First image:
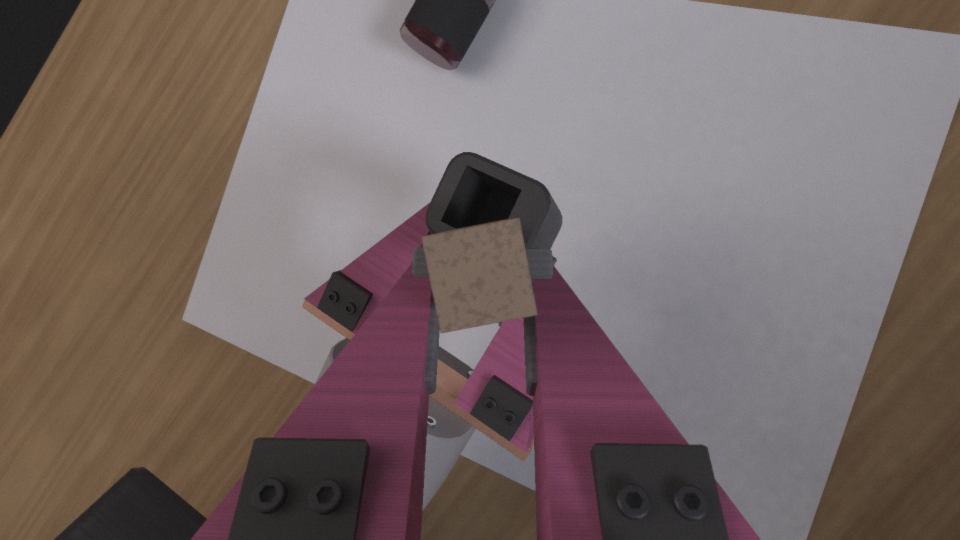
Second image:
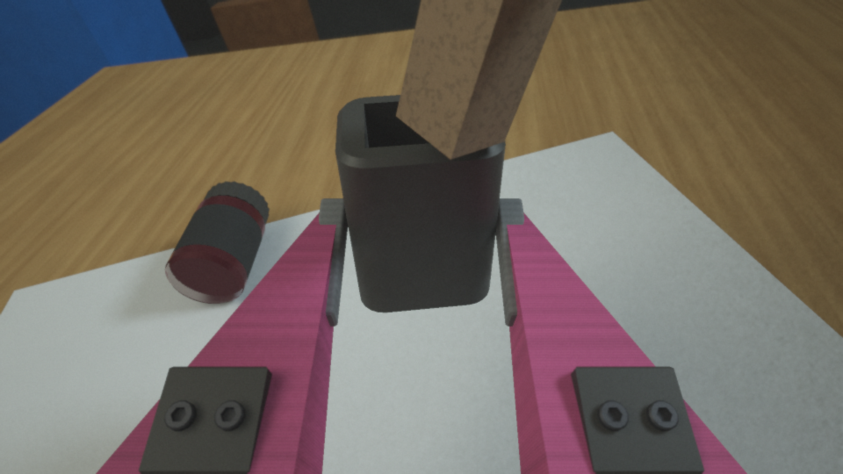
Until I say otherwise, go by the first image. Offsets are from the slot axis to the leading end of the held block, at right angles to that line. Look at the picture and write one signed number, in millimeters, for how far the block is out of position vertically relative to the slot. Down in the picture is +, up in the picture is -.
+14.2 mm
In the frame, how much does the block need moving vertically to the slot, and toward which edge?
14.2 mm, toward the top edge
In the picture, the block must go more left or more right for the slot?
More left
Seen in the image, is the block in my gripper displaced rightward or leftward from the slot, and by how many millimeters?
Rightward, 1.3 mm
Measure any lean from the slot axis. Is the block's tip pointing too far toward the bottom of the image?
No
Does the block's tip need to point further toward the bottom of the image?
Yes
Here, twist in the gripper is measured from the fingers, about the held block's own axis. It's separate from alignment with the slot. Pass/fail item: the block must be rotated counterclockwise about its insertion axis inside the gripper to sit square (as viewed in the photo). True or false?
False
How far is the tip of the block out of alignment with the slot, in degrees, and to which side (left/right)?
12.7 degrees, left
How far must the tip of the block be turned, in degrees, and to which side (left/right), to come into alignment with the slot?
12.7 degrees, right
